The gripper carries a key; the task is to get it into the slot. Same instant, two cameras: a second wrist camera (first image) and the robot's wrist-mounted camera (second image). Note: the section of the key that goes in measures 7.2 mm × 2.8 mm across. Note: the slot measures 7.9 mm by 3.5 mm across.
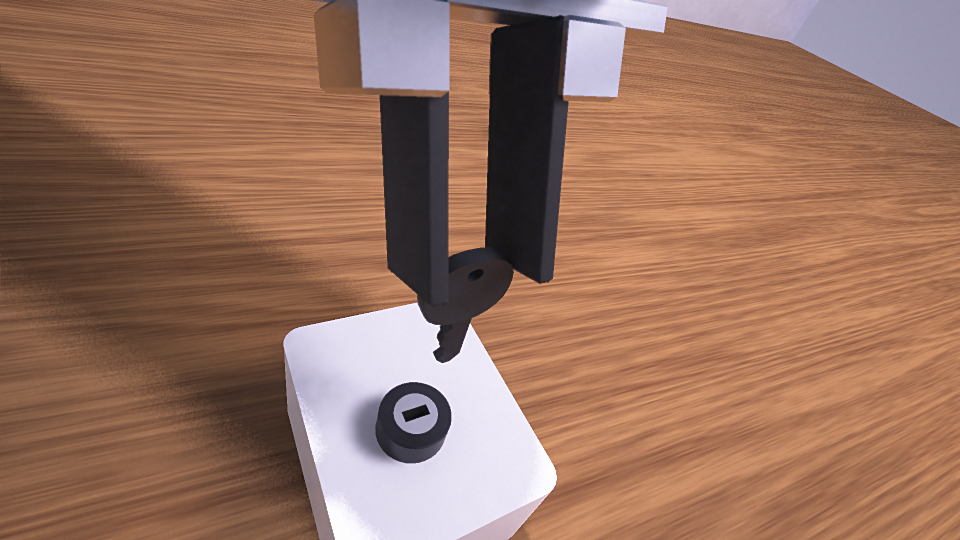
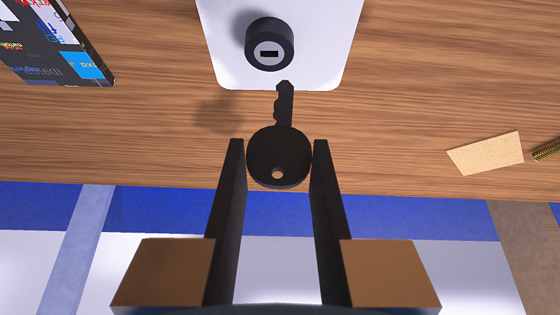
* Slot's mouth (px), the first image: (415, 413)
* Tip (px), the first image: (444, 358)
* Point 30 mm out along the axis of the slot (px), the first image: (433, 353)
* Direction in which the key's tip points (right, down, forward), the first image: [-0.22, 0.65, 0.73]
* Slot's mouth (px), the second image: (269, 53)
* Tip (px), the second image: (285, 82)
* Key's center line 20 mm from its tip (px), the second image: (281, 126)
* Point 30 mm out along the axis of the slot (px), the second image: (267, 108)
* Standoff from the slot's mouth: 19.8 mm
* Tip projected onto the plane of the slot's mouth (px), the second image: (285, 46)
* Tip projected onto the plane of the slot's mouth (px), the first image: (431, 395)
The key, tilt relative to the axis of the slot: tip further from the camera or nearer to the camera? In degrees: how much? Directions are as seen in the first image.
5.6° further
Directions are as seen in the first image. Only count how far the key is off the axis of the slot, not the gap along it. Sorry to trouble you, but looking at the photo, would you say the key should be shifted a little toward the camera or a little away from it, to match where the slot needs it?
toward
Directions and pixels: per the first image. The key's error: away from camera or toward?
Away from the camera.
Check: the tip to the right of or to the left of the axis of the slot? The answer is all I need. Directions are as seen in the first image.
Right
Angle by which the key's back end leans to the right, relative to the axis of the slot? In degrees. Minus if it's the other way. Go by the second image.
-3.8
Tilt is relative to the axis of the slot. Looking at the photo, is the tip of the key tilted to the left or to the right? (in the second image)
To the right.
